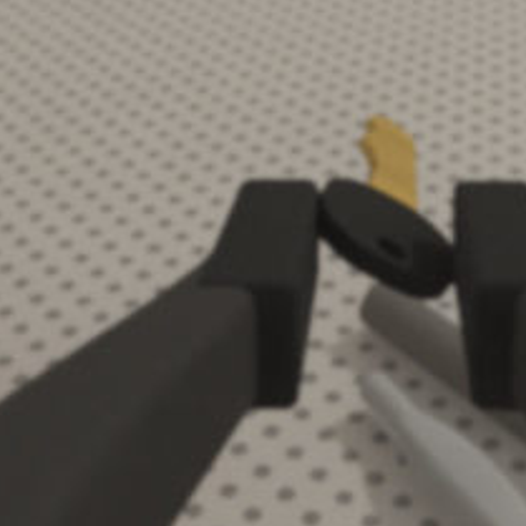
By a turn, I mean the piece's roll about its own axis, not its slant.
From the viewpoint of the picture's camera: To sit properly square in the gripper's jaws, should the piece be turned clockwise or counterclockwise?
Counterclockwise
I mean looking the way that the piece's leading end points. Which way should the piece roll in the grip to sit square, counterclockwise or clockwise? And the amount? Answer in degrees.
Counterclockwise, 30.7 degrees
